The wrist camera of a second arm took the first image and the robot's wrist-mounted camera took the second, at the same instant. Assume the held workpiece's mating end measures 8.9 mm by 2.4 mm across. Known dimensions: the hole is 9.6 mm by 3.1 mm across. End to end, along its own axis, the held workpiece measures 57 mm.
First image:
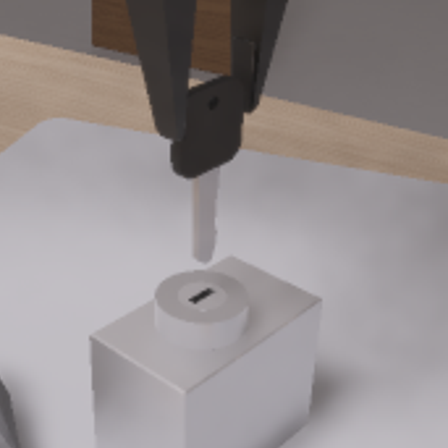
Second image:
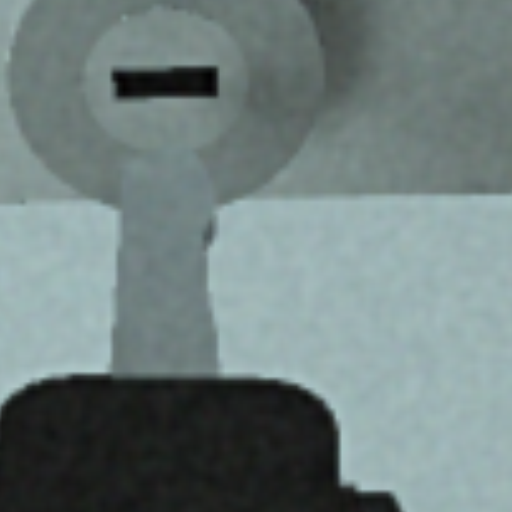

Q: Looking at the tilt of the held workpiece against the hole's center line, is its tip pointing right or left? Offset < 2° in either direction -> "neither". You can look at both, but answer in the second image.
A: neither

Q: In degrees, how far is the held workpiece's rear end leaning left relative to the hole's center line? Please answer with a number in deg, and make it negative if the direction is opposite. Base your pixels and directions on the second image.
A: +1

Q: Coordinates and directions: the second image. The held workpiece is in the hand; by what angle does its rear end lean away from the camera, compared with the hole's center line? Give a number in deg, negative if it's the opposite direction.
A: 0

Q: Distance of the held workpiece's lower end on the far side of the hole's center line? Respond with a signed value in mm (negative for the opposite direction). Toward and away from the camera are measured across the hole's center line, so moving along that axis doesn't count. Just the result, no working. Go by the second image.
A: 0.0

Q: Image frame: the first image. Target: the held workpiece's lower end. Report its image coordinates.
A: [205, 261]

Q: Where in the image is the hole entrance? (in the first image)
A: [202, 295]

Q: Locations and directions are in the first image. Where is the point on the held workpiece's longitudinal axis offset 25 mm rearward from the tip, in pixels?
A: [206, 187]

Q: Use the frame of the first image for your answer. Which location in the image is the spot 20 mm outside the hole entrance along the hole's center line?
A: [204, 239]

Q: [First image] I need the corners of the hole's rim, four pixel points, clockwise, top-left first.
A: [187, 300], [208, 287], [216, 291], [195, 304]

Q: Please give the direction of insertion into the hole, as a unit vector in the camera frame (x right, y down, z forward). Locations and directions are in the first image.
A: [-0.05, 0.92, 0.39]

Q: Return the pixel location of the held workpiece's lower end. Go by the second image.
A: [176, 158]

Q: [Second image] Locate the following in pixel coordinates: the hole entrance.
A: [165, 82]

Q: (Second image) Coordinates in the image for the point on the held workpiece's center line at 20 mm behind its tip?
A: [170, 301]

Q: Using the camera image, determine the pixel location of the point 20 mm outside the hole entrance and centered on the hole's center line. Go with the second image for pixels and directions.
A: [166, 212]

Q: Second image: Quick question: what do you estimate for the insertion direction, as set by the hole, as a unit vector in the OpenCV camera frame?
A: [0.00, -0.71, 0.70]

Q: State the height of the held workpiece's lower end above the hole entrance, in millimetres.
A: 12.1

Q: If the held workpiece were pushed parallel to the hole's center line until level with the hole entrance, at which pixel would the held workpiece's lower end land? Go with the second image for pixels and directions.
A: [175, 82]

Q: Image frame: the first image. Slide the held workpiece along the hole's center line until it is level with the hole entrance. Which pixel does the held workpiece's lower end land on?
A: [203, 294]
